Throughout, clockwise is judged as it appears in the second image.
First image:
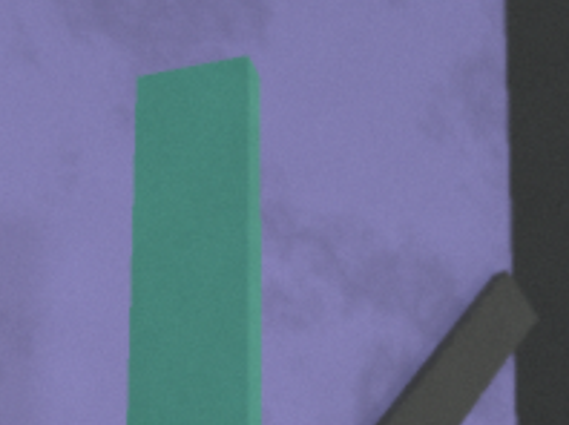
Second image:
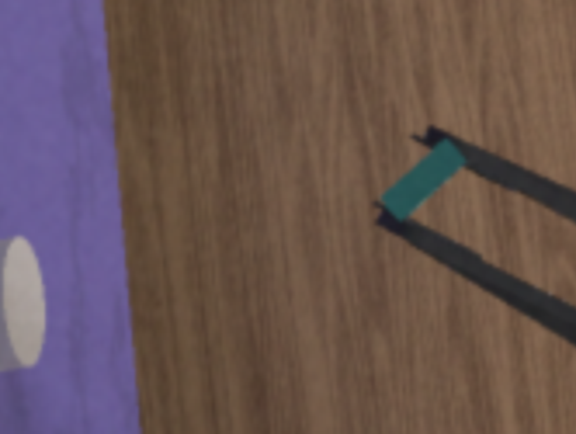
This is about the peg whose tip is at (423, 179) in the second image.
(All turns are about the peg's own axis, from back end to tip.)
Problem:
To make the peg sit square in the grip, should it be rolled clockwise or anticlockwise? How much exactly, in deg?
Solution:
19.5° anticlockwise
